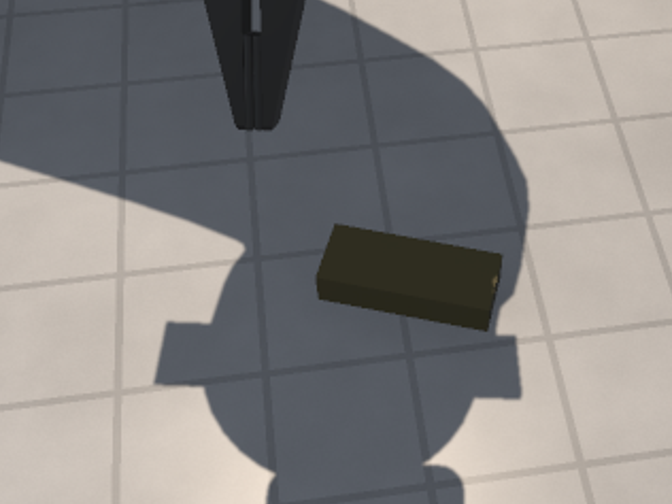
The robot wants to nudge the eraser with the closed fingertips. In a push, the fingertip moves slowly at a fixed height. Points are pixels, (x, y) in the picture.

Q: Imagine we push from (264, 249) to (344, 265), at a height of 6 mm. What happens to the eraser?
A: It slides along with almost no turn.
